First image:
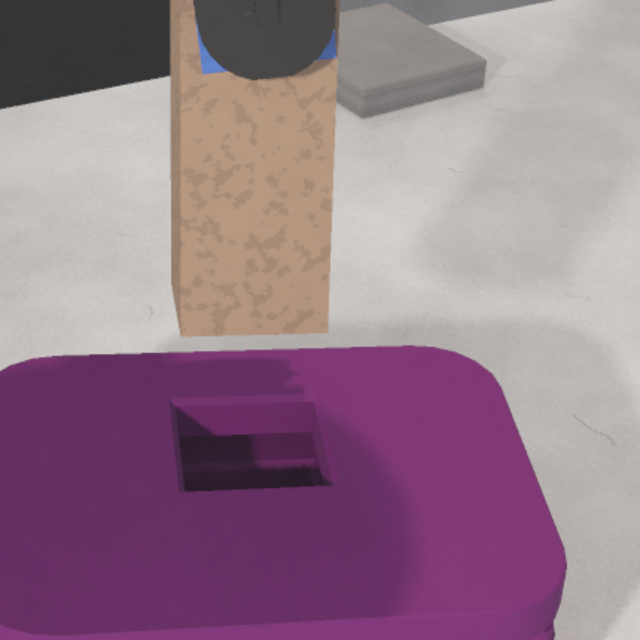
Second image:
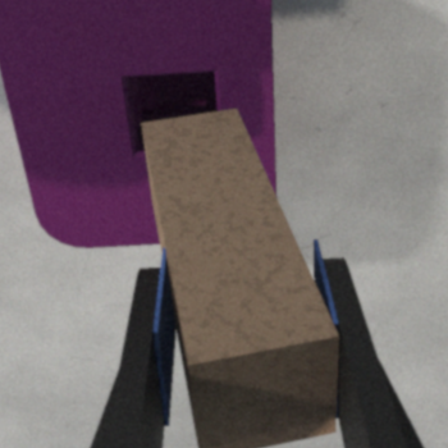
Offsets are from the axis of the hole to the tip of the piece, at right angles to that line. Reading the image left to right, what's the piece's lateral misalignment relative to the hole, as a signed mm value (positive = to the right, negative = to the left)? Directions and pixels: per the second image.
+5.6 mm
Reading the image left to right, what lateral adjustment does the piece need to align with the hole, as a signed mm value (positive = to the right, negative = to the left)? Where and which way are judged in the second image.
-5.6 mm
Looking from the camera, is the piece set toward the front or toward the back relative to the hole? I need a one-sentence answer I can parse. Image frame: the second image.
It is set toward the front.
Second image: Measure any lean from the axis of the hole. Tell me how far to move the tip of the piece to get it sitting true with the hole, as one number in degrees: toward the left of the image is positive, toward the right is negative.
-10°
